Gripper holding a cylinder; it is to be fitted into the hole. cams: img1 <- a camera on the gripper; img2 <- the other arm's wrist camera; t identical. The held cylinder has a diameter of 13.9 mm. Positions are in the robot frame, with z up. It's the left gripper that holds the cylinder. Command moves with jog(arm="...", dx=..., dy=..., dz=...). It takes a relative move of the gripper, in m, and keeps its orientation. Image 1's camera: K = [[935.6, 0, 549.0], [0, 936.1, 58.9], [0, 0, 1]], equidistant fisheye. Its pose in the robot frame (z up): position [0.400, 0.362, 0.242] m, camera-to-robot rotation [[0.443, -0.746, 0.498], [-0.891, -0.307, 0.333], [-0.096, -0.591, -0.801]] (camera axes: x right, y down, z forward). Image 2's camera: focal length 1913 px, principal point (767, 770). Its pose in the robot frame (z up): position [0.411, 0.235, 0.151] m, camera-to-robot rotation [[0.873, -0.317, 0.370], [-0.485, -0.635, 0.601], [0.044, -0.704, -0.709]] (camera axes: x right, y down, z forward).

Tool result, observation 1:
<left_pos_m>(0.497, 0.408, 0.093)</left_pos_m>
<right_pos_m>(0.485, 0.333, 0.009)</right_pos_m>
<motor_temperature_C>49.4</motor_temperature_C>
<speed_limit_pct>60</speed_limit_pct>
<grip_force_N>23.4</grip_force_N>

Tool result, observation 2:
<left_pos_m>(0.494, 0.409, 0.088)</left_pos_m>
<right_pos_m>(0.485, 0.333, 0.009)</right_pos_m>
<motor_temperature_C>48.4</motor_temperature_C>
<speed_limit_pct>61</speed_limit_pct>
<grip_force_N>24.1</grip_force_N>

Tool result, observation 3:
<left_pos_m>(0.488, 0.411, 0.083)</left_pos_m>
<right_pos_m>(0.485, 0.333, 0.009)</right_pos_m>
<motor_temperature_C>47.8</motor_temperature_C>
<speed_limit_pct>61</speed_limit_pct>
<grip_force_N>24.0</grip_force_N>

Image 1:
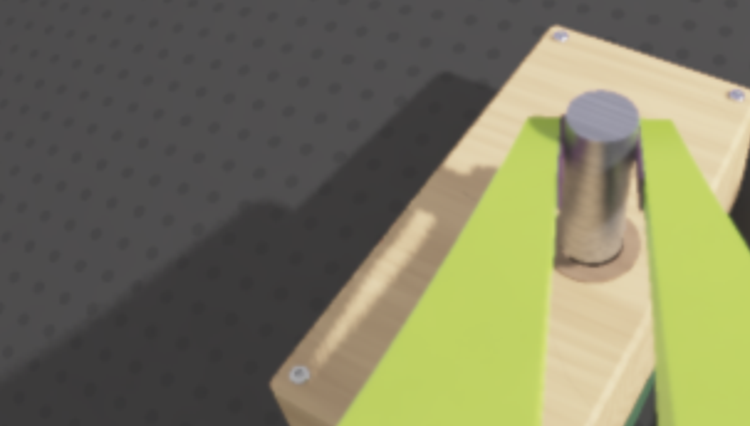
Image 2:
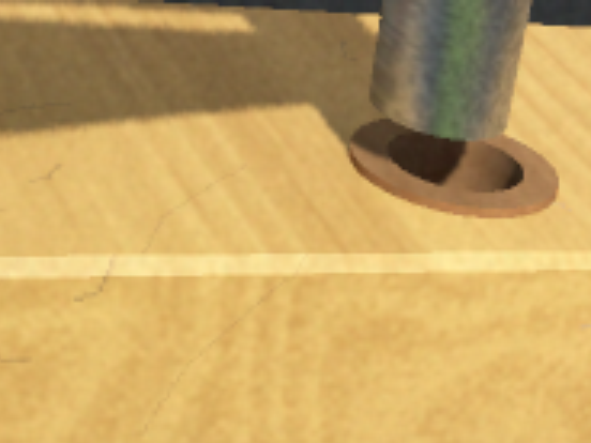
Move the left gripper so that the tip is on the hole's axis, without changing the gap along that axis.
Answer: jog(arm="left", dx=0.003, dy=0.001, dz=-0.001)

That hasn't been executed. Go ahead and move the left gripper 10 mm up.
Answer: jog(arm="left", dx=0.000, dy=0.000, dz=0.010)
